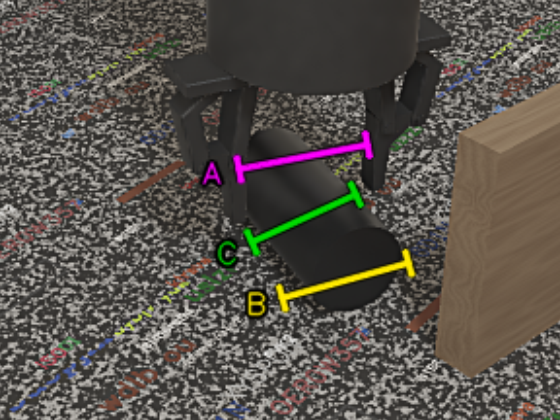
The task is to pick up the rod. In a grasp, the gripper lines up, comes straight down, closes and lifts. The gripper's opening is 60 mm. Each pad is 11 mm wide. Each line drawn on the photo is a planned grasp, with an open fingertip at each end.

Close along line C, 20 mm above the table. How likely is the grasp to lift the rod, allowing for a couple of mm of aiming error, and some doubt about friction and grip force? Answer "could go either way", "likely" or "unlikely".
likely
